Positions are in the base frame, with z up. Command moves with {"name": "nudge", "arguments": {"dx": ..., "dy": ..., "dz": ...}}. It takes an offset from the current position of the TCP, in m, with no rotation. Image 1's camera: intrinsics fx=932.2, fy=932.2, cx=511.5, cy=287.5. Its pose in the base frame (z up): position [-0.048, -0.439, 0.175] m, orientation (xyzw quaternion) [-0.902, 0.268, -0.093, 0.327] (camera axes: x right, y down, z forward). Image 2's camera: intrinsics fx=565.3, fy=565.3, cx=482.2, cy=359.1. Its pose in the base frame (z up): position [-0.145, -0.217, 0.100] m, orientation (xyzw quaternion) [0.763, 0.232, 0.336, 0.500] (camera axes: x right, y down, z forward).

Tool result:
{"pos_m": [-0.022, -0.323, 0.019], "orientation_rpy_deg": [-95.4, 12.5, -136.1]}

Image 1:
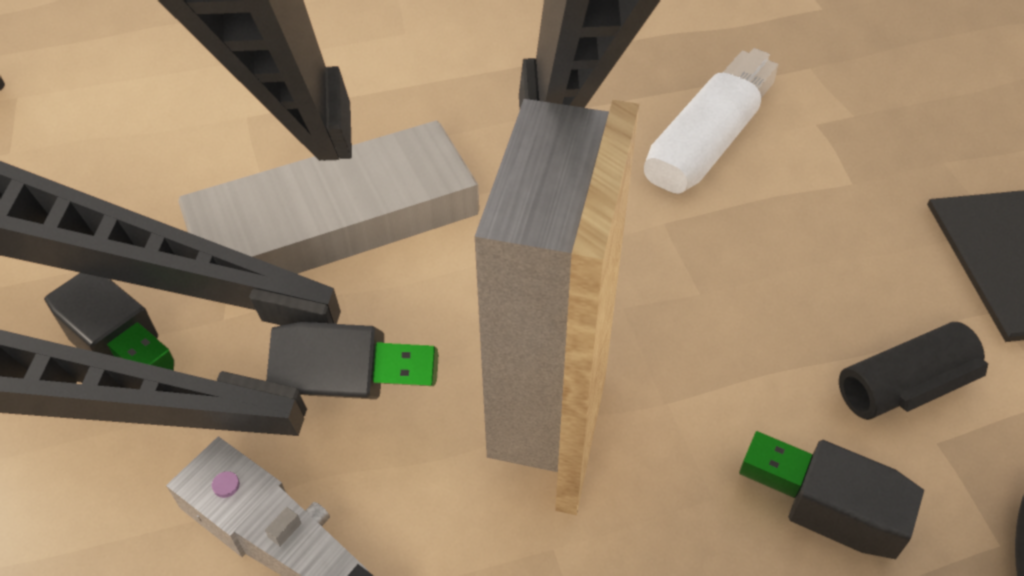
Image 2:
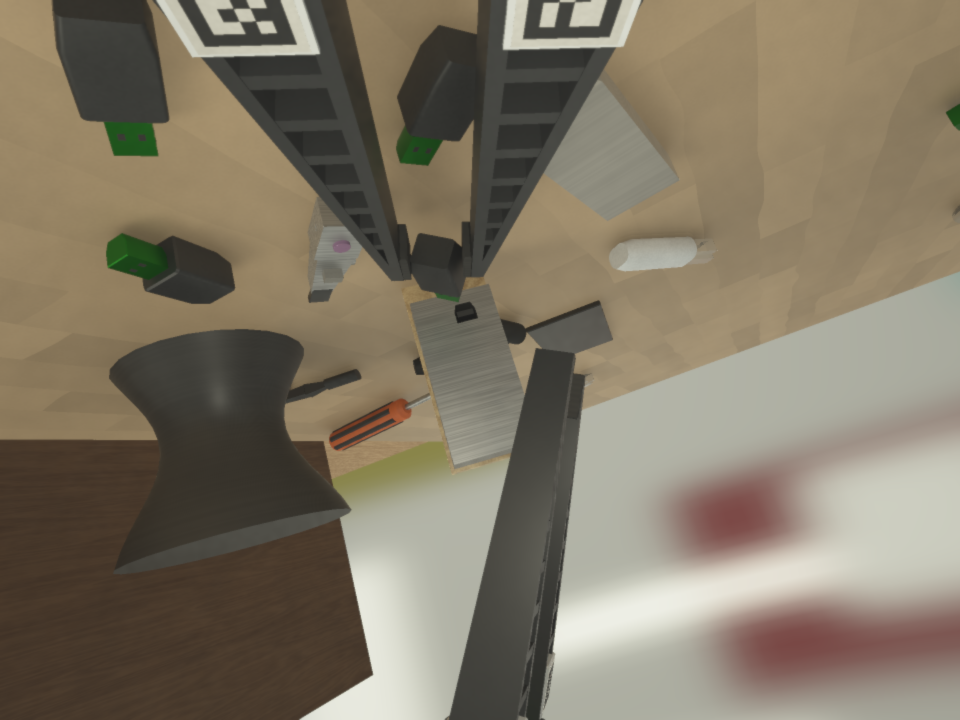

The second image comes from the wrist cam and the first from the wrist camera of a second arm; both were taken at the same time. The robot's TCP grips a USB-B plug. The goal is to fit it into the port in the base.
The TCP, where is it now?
[-0.022, -0.323, 0.019]
